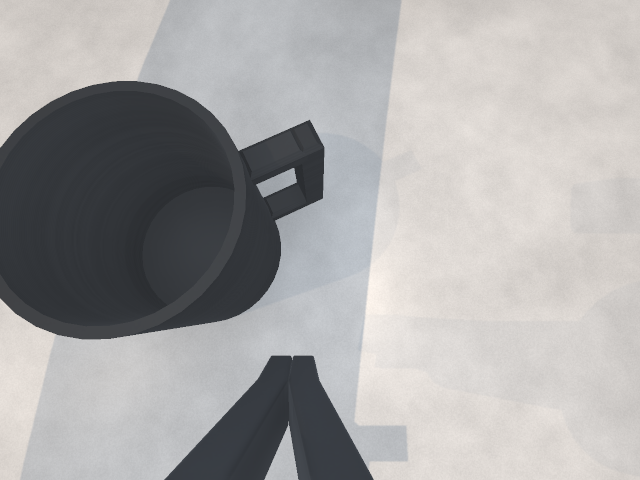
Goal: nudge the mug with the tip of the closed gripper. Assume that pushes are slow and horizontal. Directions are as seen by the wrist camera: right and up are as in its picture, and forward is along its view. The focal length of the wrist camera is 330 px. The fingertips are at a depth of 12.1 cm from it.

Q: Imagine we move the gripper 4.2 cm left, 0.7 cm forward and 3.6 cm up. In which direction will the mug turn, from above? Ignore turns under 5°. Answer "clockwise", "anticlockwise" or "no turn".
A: clockwise

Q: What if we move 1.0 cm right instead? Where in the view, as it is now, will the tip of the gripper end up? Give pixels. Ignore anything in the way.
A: [320, 377]

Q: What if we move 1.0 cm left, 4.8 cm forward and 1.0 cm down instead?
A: [280, 357]

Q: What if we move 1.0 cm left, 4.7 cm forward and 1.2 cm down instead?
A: [280, 363]

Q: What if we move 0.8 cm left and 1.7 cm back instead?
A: [261, 400]

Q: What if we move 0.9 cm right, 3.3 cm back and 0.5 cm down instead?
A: [314, 449]

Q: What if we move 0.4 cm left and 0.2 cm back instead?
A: [281, 380]

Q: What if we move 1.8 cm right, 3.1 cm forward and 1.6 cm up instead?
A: [337, 314]
